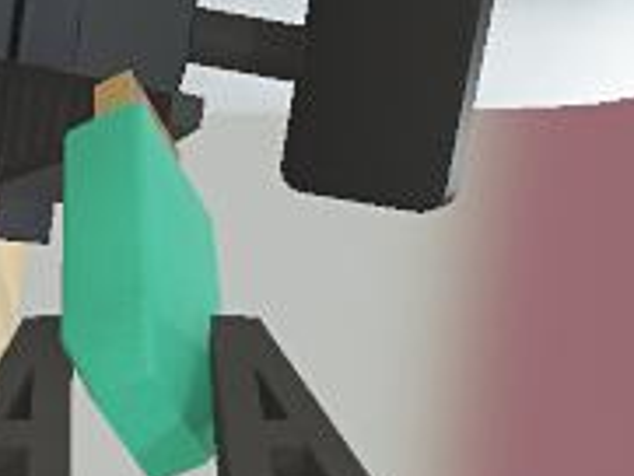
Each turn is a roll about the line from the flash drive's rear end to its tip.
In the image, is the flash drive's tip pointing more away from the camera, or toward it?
away
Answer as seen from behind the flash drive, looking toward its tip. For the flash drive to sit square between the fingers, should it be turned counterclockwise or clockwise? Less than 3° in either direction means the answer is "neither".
clockwise
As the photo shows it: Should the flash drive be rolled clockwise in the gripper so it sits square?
yes
